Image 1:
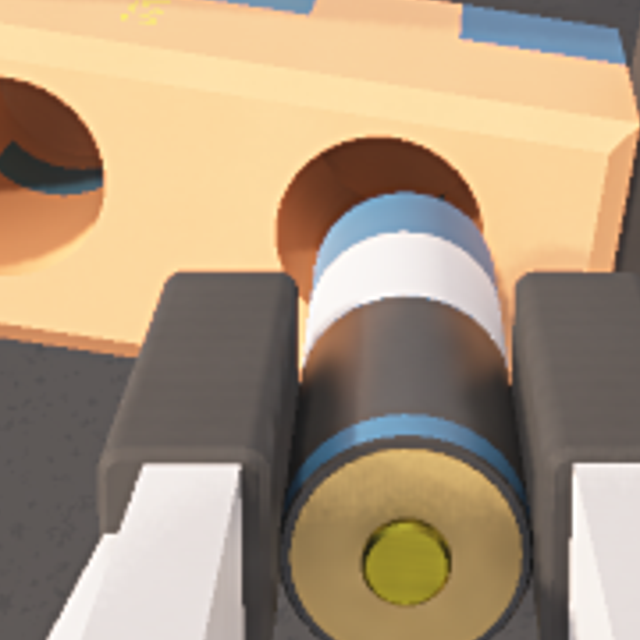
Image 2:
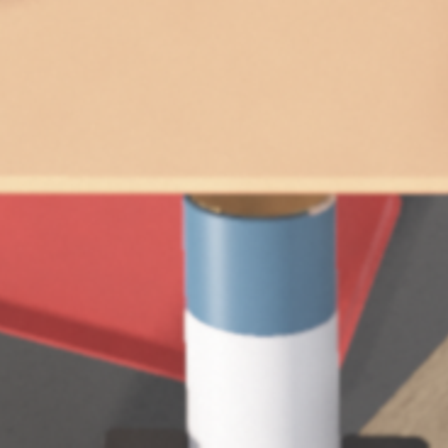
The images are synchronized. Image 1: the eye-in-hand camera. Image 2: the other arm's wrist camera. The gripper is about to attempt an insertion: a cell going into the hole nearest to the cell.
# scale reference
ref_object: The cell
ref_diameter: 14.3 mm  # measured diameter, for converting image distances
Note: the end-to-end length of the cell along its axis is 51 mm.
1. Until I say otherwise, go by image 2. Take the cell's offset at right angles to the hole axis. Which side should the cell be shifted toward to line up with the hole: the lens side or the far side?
the lens side
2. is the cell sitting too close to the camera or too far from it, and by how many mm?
too far from the camera, 2 mm
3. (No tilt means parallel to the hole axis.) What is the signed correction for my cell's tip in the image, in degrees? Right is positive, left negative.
3°
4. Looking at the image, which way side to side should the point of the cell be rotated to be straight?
Right
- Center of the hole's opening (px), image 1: (379, 235)
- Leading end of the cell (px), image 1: (404, 277)
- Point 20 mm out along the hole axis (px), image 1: (362, 325)
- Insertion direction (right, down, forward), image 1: [0.01, -0.28, 0.96]
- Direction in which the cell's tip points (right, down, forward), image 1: [-0.04, -0.25, 0.97]
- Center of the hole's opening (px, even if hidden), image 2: (235, 151)
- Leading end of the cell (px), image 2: (258, 190)
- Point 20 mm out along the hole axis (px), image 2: (229, 355)
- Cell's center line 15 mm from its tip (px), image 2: (261, 343)
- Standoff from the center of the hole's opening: 4 mm
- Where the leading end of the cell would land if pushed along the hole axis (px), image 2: (259, 145)
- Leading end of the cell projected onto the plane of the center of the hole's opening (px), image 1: (407, 259)
